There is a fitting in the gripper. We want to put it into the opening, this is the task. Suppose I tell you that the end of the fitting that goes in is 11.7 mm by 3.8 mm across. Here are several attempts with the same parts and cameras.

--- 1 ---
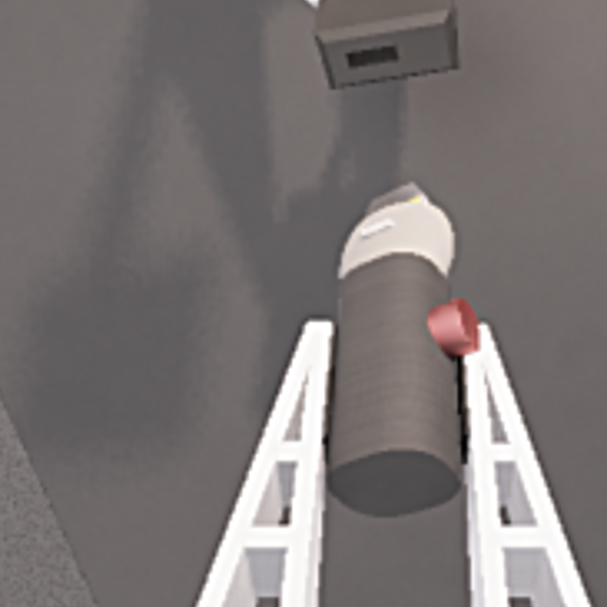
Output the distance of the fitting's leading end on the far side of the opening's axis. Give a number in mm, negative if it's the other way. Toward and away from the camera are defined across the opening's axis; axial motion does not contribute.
2.0
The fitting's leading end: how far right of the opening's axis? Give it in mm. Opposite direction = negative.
6.1
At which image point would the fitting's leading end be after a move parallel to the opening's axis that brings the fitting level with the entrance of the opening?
(398, 65)

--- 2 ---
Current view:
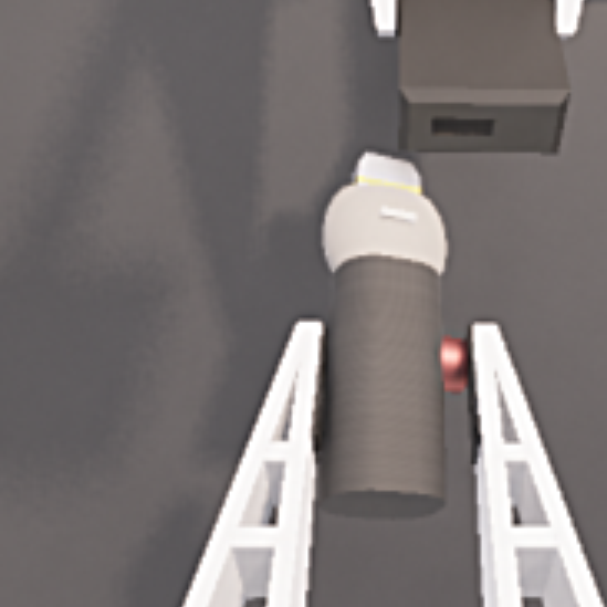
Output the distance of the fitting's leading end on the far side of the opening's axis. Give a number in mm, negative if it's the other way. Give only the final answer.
2.2
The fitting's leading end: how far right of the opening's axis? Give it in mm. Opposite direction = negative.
-14.6
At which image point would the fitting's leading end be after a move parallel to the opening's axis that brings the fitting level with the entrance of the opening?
(387, 137)

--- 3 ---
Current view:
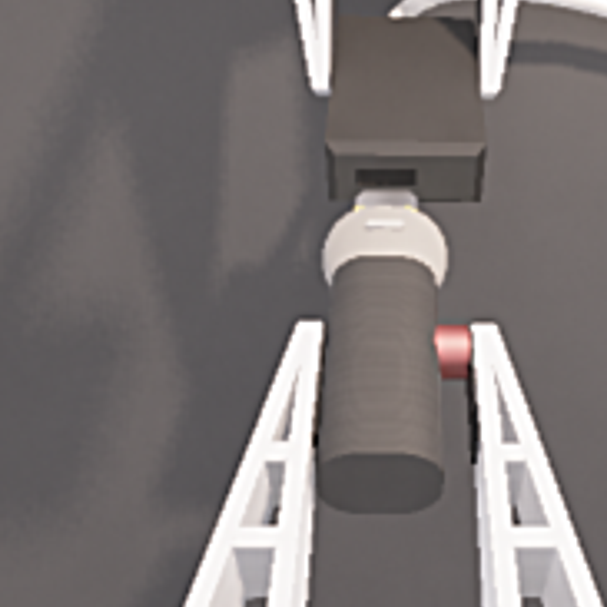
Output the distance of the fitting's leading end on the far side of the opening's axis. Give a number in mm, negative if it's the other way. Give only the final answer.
0.0
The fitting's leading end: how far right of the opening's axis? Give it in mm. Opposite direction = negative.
0.0
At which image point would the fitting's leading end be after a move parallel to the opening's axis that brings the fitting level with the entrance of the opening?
(387, 177)

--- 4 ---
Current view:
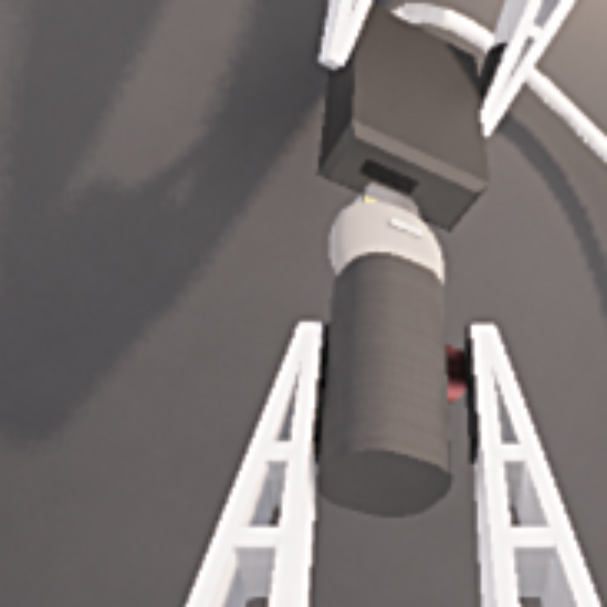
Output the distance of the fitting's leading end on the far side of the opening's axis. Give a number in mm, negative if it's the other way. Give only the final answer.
-0.1
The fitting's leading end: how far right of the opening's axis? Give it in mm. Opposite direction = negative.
0.0
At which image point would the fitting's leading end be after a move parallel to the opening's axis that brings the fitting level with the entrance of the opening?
(388, 177)

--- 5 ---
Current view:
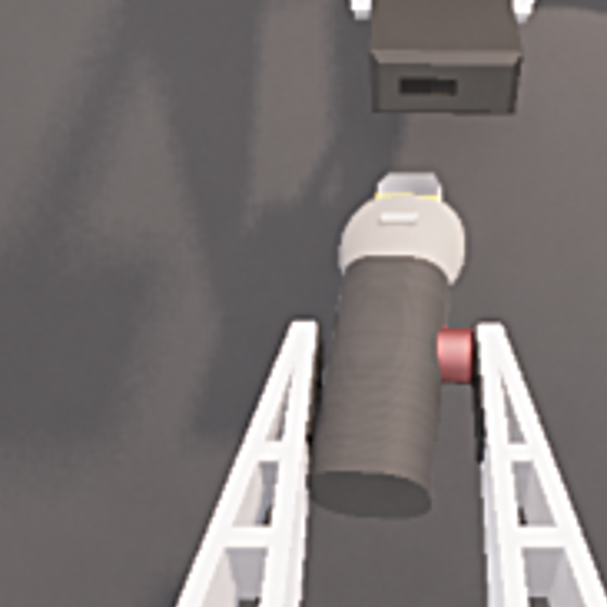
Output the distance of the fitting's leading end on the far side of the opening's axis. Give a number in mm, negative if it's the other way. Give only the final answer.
2.5
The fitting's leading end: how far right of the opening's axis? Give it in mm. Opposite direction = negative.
-3.6
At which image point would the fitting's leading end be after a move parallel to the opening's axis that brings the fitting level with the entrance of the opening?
(411, 97)

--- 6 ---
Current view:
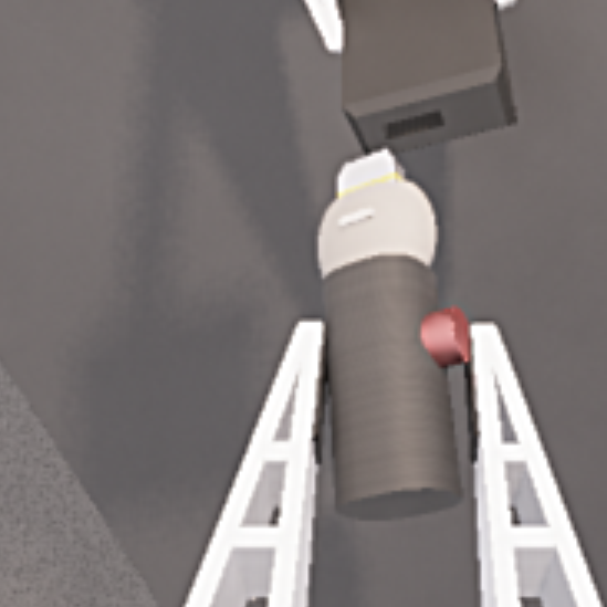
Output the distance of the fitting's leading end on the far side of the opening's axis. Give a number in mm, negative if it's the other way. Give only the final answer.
-1.8
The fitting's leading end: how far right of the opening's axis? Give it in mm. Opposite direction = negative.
-8.8
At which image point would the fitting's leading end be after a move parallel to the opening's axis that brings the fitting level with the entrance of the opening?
(368, 120)

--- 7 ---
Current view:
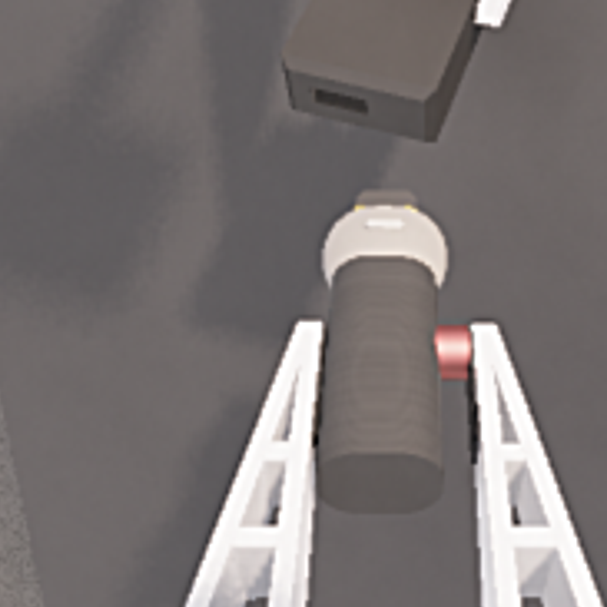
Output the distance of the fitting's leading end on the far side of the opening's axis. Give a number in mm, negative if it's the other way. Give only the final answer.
2.9
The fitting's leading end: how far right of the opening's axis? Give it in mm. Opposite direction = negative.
16.3
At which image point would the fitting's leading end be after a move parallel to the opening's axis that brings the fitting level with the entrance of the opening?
(408, 144)

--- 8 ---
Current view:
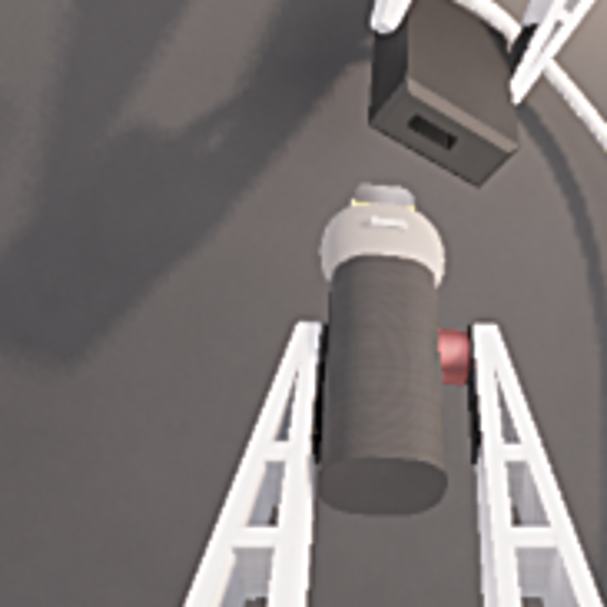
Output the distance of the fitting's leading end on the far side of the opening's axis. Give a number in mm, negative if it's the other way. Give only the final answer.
-6.4
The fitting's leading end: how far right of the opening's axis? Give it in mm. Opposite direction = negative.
-10.2
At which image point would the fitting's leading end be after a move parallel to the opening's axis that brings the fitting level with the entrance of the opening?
(386, 107)
